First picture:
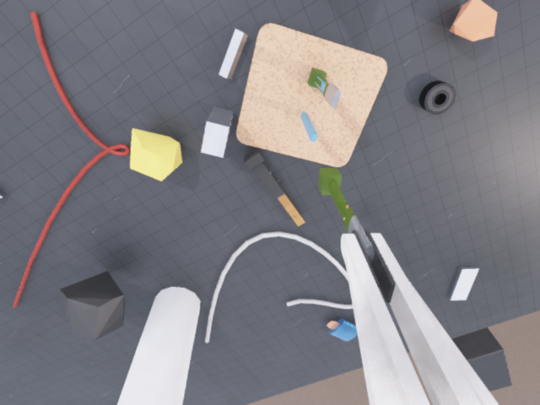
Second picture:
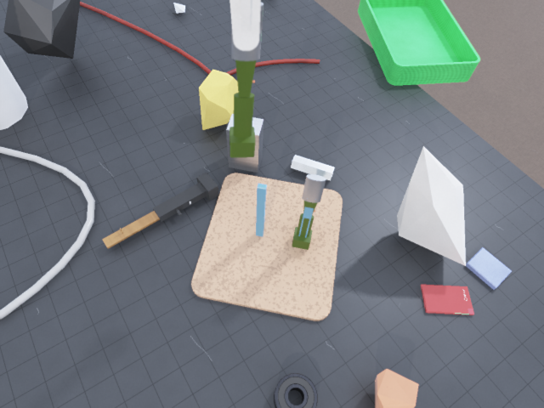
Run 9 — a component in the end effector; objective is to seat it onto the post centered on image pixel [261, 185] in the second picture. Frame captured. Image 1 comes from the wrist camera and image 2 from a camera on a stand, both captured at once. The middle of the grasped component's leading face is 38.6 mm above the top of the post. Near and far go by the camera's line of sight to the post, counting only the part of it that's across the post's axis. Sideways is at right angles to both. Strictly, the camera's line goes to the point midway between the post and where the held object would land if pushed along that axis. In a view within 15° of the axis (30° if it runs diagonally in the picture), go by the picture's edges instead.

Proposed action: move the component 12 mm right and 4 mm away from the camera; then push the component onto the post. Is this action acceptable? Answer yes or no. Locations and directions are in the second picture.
No. Tilt the component's back end 2.6° left, pivoting on its leading end. Roll it 15.6° clockwise, as seen from its back end. Then make that move, and guide it straight on.

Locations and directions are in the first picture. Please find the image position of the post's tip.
(314, 138)

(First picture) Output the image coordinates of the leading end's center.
(327, 177)

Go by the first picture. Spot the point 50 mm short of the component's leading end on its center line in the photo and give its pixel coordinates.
(348, 217)

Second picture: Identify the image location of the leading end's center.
(241, 149)

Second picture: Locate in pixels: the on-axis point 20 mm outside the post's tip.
(262, 165)

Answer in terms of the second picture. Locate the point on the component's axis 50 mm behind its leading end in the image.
(244, 73)

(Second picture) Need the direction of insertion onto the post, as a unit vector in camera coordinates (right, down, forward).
[-0.04, 0.54, 0.84]

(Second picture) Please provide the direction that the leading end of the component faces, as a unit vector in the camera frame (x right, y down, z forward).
[-0.08, 0.53, 0.84]

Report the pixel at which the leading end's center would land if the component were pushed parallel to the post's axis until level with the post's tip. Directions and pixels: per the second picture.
(242, 191)

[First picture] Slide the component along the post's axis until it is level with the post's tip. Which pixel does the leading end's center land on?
(317, 154)

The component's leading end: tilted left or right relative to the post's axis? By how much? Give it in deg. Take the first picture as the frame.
Left, 1.8°

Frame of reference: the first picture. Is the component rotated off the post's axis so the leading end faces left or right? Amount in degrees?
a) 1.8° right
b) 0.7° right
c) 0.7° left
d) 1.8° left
d
